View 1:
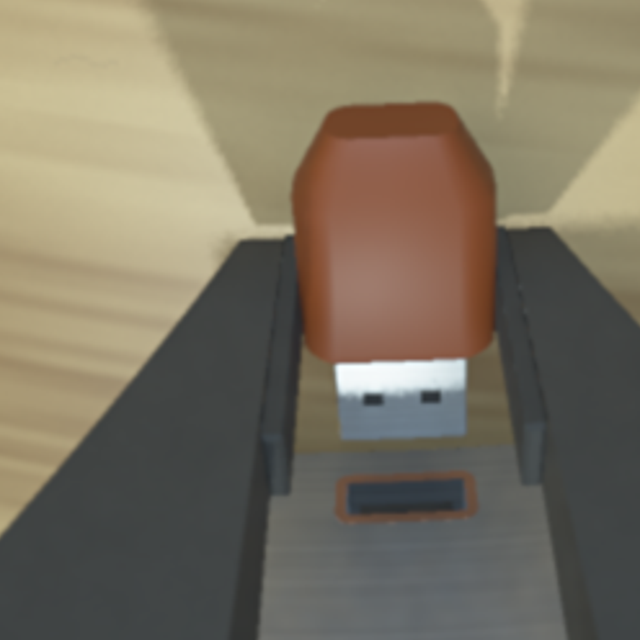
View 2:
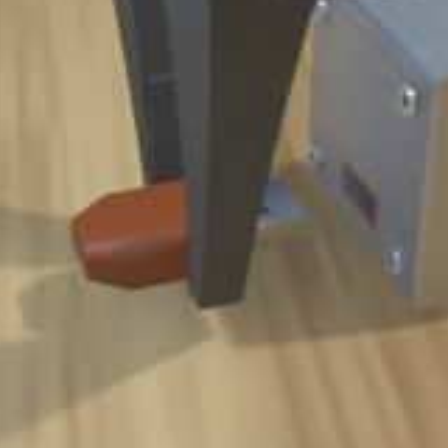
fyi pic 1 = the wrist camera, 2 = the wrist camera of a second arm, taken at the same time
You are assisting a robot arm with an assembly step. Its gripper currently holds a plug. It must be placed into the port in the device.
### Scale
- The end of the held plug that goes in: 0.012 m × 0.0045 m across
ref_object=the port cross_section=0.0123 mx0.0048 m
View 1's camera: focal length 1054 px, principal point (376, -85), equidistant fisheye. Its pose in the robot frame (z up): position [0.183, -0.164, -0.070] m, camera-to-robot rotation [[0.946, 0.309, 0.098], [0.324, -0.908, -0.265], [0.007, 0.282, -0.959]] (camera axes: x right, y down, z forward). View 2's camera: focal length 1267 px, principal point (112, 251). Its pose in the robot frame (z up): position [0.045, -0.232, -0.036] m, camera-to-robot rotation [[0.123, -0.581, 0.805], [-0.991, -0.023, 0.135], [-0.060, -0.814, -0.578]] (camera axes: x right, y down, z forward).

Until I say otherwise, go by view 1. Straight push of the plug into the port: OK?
Yes. It's lined up and straight, so guide it straight in.
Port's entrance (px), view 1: (406, 497)
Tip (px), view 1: (403, 424)
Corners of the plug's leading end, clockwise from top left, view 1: (341, 410), (463, 405), (466, 436), (340, 441)
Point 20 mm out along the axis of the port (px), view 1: (400, 356)
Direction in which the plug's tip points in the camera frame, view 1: [0.04, 0.96, 0.28]
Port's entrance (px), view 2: (359, 194)
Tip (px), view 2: (293, 207)
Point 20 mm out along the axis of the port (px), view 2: (238, 218)
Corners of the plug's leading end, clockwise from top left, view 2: (279, 175), (307, 215), (306, 240), (279, 199)
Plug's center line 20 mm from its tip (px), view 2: (169, 231)
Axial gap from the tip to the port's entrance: 11.1 mm
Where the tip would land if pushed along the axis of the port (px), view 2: (359, 194)
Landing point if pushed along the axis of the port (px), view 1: (406, 497)
